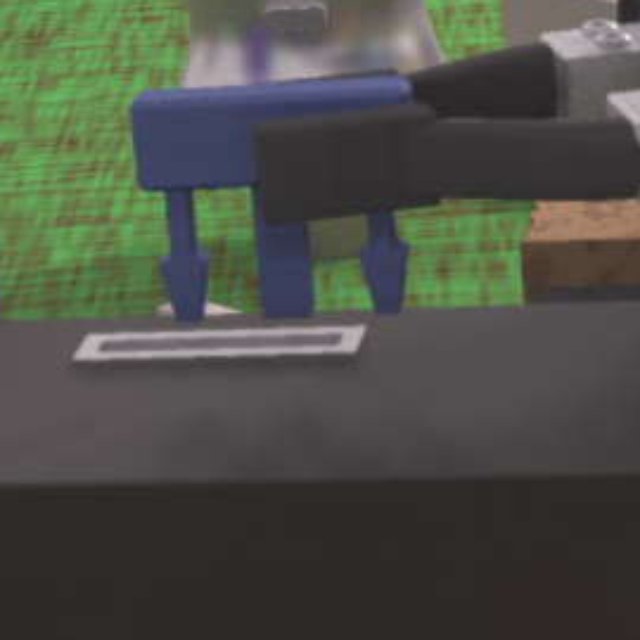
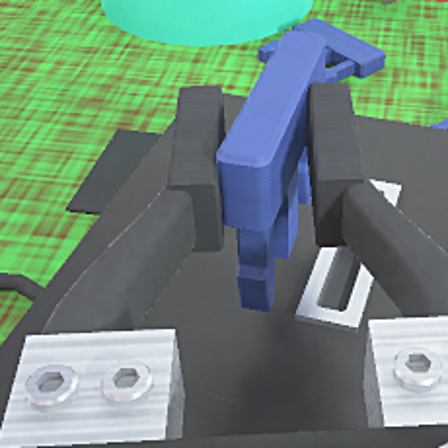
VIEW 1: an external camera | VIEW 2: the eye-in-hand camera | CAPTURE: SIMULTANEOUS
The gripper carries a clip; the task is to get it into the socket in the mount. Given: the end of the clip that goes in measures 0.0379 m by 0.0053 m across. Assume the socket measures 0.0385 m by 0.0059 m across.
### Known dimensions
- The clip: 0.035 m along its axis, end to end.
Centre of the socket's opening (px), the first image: [219, 342]
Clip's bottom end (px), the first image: [289, 313]
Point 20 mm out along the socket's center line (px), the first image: [207, 220]
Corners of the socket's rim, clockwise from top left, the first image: [103, 340], [344, 333], [338, 345], [95, 352]
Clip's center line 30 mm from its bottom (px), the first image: [272, 123]
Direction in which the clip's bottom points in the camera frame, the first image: [0.09, 0.96, 0.25]
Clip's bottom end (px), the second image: [279, 245]
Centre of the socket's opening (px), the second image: [353, 243]
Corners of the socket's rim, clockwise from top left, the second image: [360, 186], [385, 191], [345, 312], [315, 306]
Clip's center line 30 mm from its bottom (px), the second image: [277, 113]
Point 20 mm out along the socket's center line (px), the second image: [358, 166]
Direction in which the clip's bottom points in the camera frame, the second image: [-0.02, 0.79, 0.61]
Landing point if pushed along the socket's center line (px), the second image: [279, 277]
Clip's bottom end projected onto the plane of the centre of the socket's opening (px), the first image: [294, 365]
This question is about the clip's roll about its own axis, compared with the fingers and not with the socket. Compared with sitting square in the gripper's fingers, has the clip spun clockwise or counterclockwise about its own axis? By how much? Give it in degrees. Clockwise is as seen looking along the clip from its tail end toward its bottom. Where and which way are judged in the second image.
Clockwise, 17°
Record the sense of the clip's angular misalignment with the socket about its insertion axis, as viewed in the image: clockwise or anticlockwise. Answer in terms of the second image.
anticlockwise
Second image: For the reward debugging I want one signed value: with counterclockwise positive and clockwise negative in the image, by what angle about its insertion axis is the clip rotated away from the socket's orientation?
3°
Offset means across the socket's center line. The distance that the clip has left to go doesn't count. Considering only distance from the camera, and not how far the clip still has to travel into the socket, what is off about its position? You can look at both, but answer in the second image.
It is too close to the camera
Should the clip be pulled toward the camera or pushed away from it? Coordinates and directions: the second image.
pushed
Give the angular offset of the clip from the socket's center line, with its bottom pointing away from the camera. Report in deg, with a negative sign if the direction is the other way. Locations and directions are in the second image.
0
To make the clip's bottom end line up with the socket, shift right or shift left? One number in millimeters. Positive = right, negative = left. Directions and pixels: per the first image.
-11.1
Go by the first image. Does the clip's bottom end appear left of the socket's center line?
No
